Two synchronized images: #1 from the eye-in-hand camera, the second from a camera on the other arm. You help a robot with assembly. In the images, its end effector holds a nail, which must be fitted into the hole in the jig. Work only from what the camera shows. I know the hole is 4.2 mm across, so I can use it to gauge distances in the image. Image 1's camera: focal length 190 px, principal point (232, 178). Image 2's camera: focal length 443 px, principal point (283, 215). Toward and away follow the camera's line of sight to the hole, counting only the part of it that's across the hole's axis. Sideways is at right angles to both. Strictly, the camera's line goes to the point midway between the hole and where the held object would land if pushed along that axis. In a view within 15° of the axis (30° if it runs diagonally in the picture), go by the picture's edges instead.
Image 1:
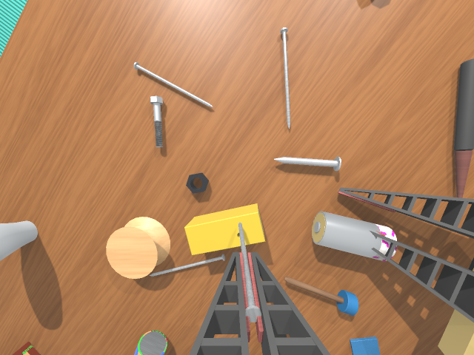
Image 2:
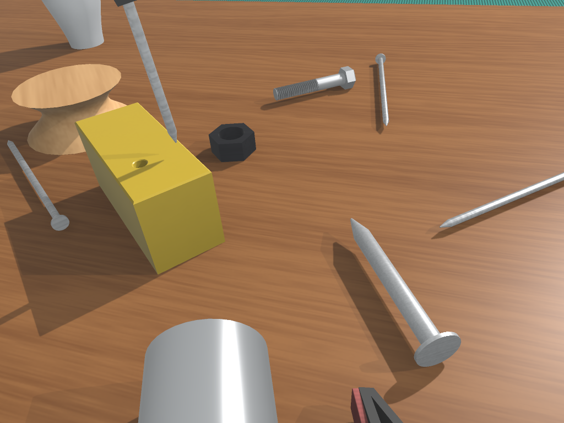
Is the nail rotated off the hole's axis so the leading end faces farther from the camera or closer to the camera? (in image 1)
Closer
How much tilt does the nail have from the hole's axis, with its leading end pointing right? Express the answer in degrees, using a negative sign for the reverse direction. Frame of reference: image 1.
-8
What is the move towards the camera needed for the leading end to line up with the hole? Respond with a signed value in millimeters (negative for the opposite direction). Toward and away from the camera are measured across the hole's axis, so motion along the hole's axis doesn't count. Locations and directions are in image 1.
-11
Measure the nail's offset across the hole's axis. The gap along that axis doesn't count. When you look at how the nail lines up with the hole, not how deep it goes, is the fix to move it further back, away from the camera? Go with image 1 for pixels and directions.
Yes
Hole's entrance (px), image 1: (240, 235)
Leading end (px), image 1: (239, 222)
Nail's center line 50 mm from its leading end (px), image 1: (246, 266)
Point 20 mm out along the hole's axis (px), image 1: (238, 247)
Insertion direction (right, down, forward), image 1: [0.10, -0.10, 0.99]
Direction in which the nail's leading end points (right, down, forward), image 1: [-0.02, -0.18, 0.98]
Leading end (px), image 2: (176, 142)
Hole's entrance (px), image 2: (139, 163)
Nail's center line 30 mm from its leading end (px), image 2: (142, 45)
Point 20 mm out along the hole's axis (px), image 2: (119, 99)
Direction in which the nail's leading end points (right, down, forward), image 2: [0.09, 0.66, 0.75]
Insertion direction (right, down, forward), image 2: [0.06, 0.76, 0.64]
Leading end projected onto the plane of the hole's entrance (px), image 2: (178, 154)
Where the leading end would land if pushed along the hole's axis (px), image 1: (240, 220)
